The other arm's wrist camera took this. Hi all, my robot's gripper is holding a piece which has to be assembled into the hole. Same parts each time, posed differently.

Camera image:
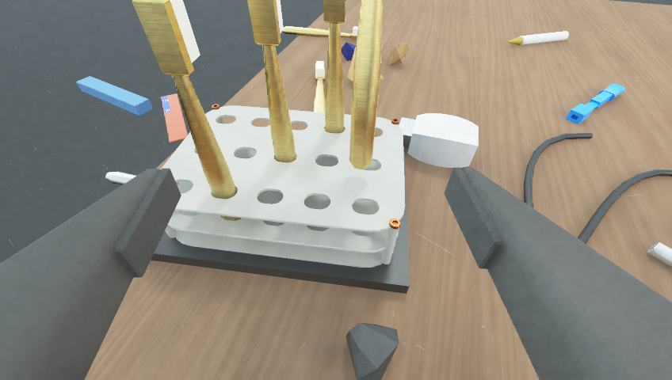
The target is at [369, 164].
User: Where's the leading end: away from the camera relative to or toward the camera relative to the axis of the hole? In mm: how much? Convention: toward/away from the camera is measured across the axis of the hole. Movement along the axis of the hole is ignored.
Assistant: toward, 11.3 mm
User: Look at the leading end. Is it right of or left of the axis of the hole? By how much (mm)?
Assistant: left, 5.2 mm
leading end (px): [360, 166]
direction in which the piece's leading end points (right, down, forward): [-0.02, 0.82, 0.57]

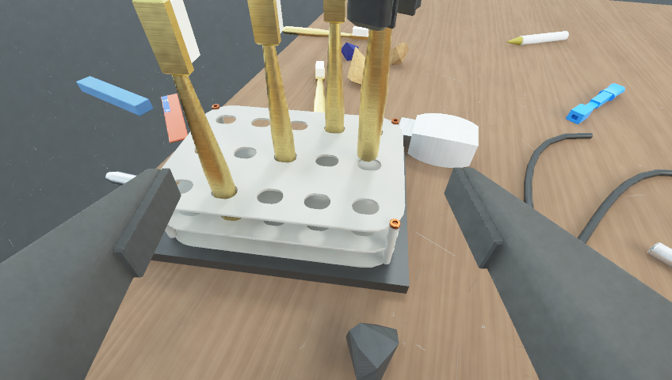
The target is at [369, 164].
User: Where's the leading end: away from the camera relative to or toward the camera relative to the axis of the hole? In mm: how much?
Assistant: away, 4.8 mm
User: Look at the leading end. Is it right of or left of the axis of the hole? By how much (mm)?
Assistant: left, 1.8 mm
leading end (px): [367, 158]
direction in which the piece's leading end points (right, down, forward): [0.02, 0.54, 0.84]

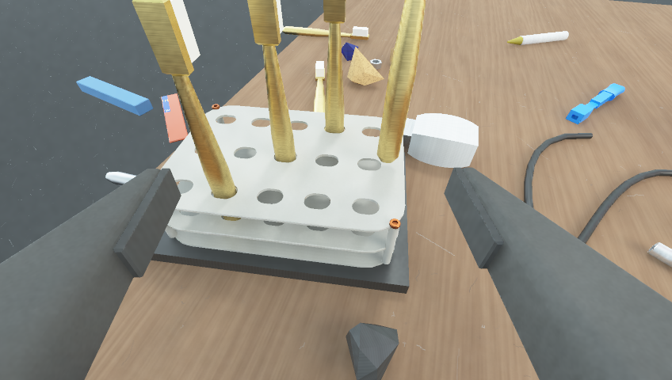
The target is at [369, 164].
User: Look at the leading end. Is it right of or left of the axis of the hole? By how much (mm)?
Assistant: right, 9.8 mm
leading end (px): [386, 160]
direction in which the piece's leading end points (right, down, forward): [-0.04, 0.76, 0.65]

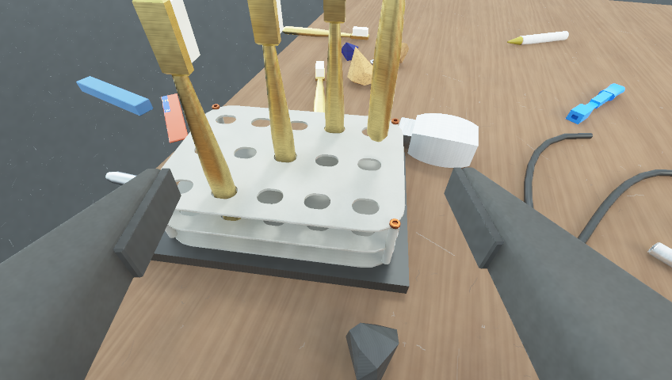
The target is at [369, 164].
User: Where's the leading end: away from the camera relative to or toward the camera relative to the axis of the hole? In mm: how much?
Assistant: away, 11.0 mm
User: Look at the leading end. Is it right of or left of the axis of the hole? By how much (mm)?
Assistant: right, 2.4 mm
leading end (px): [376, 138]
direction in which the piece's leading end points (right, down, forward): [-0.01, 0.69, 0.73]

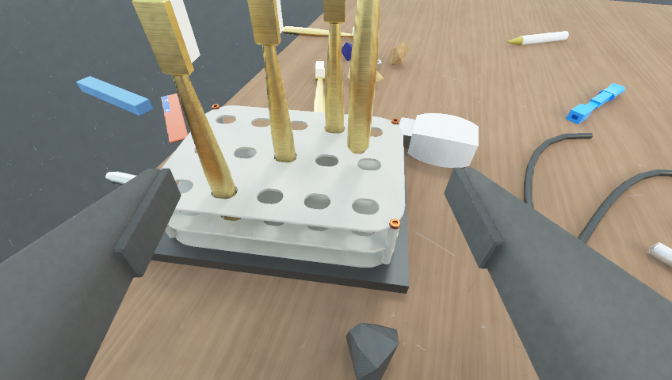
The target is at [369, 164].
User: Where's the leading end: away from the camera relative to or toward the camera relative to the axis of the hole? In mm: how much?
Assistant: away, 0.4 mm
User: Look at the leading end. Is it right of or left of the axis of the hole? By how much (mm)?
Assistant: left, 7.7 mm
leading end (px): [357, 150]
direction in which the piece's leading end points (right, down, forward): [-0.01, 0.72, 0.70]

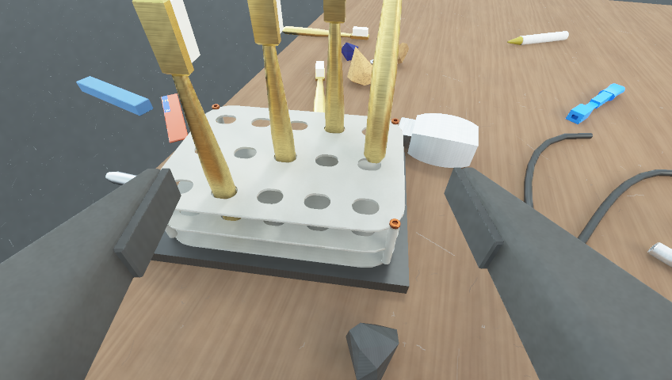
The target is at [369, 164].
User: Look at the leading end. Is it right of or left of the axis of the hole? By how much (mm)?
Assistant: right, 2.4 mm
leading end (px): [373, 161]
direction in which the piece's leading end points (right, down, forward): [-0.04, 0.86, 0.51]

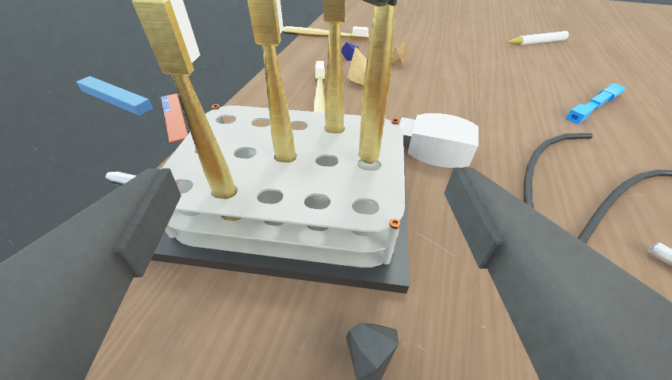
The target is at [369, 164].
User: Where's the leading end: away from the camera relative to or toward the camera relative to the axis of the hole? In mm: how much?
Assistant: away, 1.7 mm
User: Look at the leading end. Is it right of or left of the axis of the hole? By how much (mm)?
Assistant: left, 0.9 mm
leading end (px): [368, 160]
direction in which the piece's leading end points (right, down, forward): [-0.01, 0.69, 0.73]

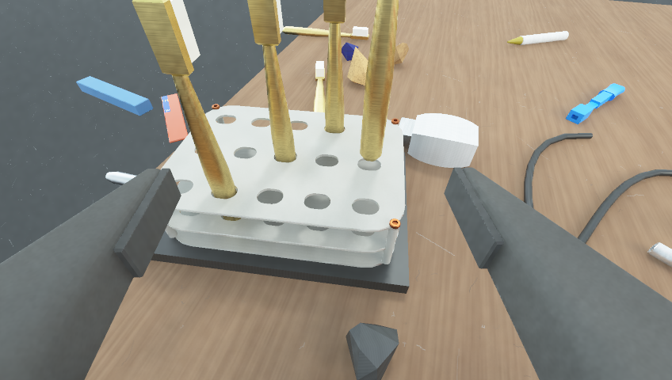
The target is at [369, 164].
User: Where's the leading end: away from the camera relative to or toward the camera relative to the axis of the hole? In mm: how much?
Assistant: 0.0 mm
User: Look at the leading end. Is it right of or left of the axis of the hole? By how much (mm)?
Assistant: 0.0 mm
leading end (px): [370, 158]
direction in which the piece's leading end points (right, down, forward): [-0.01, 0.69, 0.73]
